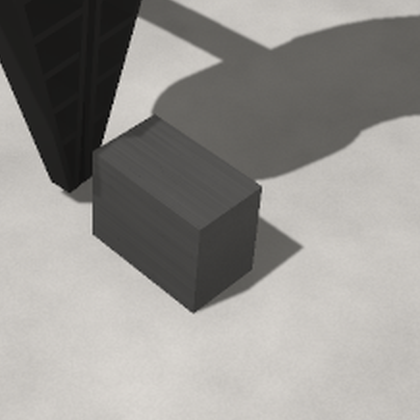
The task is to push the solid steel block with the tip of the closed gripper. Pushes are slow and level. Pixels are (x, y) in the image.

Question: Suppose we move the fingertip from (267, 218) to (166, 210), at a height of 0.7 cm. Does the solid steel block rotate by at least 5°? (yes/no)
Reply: yes
